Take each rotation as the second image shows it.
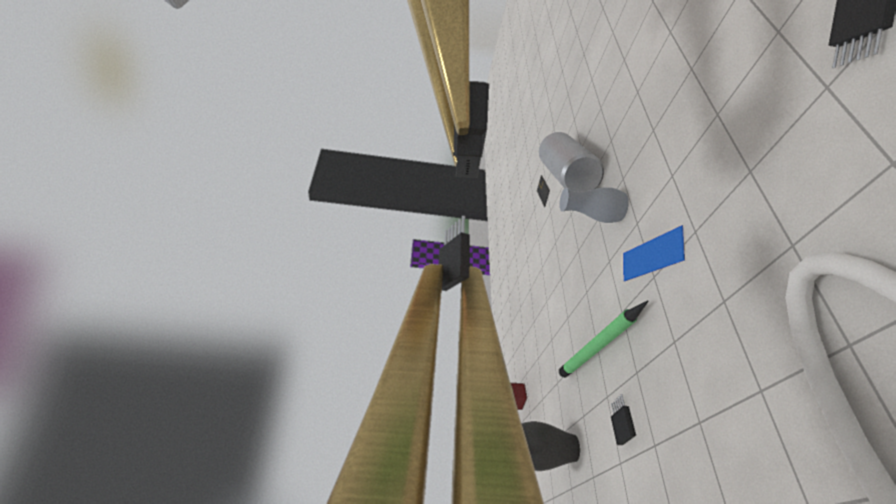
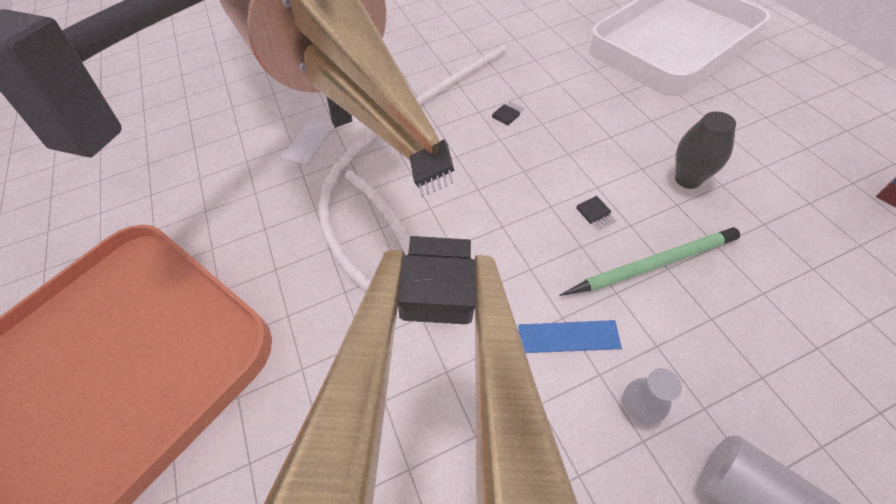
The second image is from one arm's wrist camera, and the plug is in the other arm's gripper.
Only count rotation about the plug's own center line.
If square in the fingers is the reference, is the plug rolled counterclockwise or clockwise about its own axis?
counterclockwise
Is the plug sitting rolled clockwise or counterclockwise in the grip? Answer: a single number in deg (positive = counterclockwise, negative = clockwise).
27
